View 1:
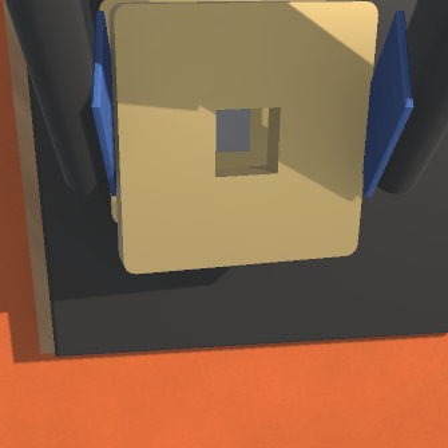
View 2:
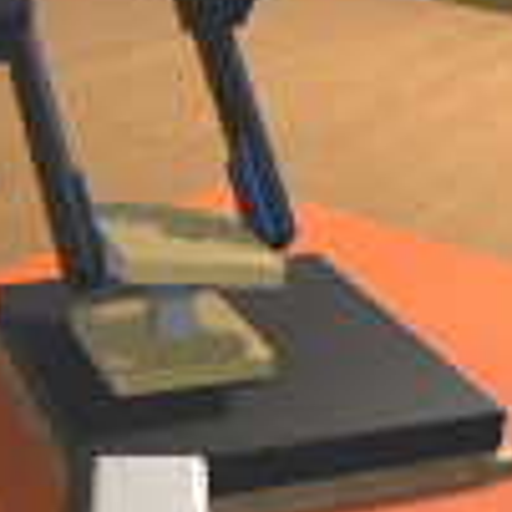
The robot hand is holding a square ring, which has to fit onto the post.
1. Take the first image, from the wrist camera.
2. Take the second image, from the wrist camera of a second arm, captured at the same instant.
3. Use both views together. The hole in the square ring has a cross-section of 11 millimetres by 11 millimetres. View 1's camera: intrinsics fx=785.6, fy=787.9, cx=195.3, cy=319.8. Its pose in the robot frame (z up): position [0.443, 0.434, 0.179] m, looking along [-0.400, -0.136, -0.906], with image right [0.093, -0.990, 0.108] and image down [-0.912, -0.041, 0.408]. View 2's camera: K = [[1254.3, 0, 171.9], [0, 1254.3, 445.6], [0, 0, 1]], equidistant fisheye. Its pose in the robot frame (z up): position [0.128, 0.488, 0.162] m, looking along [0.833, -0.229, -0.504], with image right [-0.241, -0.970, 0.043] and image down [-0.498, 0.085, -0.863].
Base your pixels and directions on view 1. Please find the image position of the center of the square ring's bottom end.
[237, 135]

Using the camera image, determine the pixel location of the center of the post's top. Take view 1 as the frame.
[223, 124]

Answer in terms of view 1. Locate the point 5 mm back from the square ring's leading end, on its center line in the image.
[246, 141]

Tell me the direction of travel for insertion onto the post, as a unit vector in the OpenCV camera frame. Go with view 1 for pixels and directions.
[-0.11, -0.41, 0.91]

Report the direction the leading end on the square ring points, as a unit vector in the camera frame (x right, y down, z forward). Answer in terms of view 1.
[-0.24, -0.40, 0.88]

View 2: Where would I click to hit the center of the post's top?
[171, 292]

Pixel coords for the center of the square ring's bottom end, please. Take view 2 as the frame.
[176, 253]

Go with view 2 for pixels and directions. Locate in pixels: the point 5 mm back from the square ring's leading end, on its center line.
[179, 235]

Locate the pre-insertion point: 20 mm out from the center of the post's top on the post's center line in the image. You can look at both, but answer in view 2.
[174, 220]

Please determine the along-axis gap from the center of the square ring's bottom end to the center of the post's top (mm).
10.7 mm

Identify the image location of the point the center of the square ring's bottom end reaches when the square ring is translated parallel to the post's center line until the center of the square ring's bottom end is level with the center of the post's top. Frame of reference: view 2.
[174, 292]

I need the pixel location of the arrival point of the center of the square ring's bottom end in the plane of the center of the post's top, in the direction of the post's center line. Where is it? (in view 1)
[228, 124]

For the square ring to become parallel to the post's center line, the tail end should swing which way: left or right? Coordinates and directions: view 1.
left

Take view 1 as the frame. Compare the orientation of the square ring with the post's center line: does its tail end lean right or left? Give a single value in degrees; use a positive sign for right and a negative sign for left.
8

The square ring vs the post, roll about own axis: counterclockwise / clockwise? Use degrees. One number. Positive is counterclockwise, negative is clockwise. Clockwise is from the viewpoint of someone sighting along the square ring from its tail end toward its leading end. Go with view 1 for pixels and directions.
-1

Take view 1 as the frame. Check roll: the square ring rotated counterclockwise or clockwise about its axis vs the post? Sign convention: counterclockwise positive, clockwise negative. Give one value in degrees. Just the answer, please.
-1
